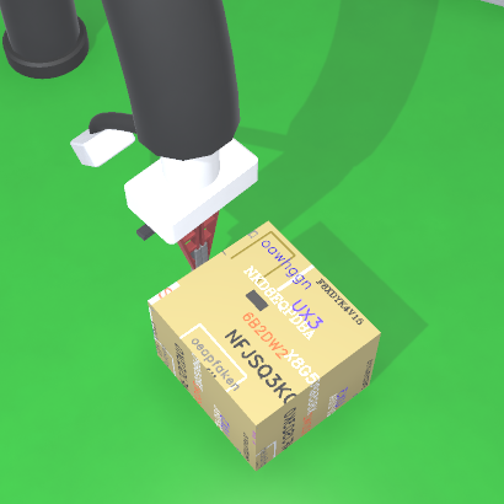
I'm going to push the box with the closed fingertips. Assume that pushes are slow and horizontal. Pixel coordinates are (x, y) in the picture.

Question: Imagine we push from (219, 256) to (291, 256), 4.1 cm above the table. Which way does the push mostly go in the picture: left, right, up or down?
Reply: right

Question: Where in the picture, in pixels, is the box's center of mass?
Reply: (262, 344)

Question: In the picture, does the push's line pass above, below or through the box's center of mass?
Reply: Above it

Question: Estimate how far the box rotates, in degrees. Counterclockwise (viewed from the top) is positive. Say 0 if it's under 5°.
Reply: -13
